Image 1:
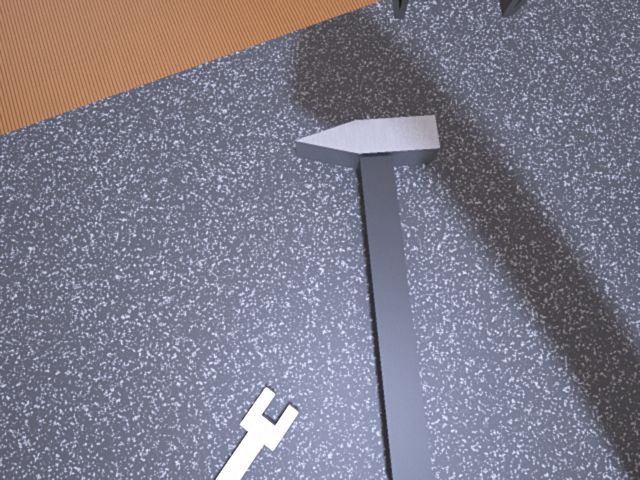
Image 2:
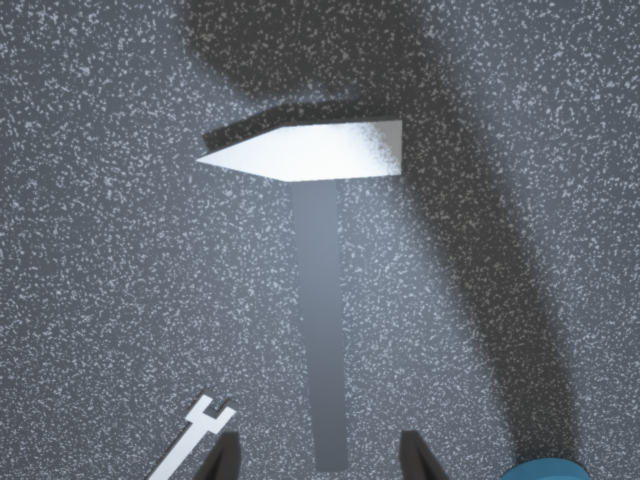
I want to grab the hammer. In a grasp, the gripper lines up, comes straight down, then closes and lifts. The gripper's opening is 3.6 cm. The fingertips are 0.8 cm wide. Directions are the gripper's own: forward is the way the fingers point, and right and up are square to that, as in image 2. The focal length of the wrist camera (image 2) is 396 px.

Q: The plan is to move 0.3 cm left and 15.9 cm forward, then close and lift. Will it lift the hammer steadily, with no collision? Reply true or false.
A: false

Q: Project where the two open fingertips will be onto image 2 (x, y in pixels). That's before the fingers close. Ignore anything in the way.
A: (283, 217) and (343, 217)

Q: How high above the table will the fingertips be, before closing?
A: 2.9 cm

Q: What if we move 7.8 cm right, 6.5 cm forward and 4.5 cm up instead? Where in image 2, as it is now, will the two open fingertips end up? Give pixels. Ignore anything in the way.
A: (498, 180) and (605, 179)
